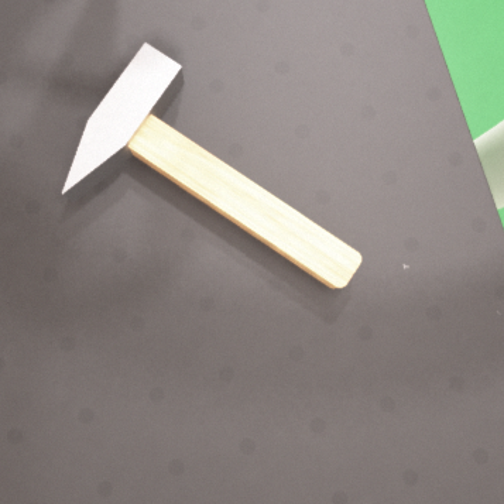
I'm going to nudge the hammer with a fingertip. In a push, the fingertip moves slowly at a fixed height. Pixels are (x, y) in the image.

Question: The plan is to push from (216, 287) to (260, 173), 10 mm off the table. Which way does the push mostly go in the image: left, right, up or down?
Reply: up

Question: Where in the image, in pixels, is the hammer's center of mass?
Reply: (137, 124)

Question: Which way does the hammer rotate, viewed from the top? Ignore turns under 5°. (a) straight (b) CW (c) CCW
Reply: c
